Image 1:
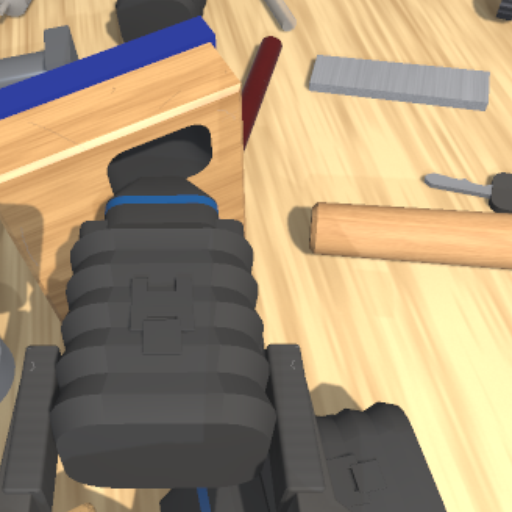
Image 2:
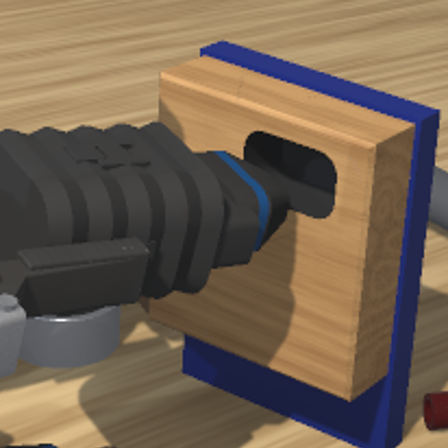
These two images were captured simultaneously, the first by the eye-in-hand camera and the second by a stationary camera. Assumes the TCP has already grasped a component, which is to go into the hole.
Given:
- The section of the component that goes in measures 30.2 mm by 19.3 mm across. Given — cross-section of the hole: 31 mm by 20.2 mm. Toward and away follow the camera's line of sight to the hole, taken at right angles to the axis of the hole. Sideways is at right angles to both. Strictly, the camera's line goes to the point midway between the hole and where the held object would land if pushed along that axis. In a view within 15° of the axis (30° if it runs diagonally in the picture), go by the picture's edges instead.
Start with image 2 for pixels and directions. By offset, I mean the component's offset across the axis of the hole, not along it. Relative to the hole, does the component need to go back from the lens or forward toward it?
Forward toward the lens, 5.7 mm.
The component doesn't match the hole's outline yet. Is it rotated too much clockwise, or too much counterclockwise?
It's rotated too much clockwise.
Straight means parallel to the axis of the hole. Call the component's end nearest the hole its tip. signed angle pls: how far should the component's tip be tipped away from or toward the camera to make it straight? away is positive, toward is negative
+12°
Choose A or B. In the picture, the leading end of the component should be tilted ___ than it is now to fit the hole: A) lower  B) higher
B
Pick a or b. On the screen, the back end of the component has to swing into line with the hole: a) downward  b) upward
a
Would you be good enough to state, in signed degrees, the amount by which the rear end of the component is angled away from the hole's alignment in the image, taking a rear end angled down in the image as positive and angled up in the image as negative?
-18°
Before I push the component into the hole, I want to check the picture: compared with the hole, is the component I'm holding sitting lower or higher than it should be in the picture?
lower
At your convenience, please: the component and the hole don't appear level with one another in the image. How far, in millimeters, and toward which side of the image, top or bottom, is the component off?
Toward the bottom, 3.5 mm
